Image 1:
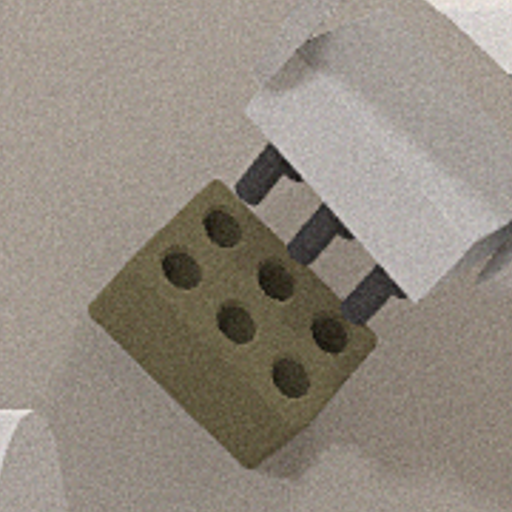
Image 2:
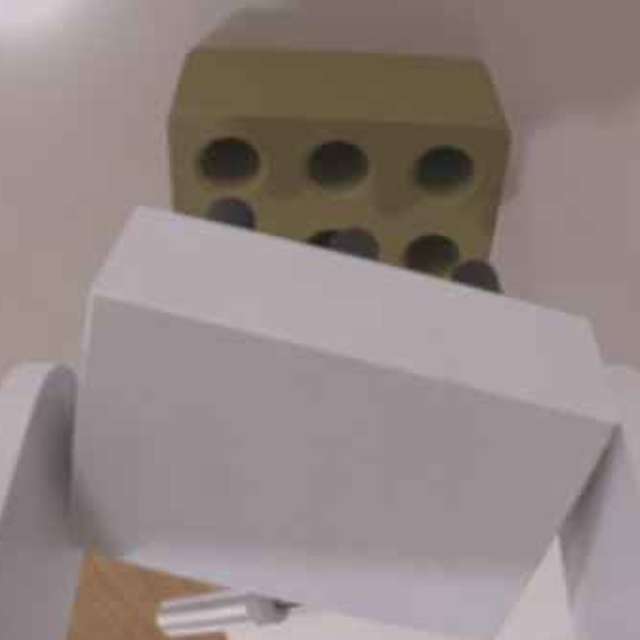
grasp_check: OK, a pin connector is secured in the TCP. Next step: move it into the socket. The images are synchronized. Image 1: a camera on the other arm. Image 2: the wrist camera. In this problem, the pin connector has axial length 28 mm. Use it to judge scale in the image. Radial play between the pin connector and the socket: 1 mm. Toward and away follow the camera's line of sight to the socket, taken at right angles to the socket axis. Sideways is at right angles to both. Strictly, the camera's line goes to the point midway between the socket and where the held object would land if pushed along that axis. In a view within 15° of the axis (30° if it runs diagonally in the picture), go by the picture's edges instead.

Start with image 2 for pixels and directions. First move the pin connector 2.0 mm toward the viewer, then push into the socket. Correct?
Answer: Not yet. That move goes the wrong way. Swing the pin connector's rear end 3° to the right and 10° away from the viewer, pivoting on its leading end. Twist it 11° anticlockwise, as seen from its rear end. Shift the pin connector 2.0 mm away from the viewer. Then slide it straight in.

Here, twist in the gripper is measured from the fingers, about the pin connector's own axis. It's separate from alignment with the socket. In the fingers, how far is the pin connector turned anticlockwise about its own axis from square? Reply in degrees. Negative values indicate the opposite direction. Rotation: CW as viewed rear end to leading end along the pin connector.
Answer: -14

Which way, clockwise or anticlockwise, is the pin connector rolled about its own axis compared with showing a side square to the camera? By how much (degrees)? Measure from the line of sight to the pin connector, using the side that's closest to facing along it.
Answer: 10° clockwise

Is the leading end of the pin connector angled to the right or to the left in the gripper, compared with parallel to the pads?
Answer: right
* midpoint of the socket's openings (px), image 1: (258, 301)
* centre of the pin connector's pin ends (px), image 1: (322, 240)
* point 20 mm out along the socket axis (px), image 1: (322, 241)
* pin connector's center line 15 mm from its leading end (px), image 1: (377, 177)
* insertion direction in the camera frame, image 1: [-0.43, 0.40, 0.81]
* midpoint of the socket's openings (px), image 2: (335, 214)
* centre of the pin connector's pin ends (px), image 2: (338, 303)
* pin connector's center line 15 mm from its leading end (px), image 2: (329, 391)
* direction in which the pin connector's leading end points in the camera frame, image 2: [0.16, -0.55, 0.82]
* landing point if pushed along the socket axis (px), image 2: (336, 200)
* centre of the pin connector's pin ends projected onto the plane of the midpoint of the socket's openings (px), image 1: (265, 293)
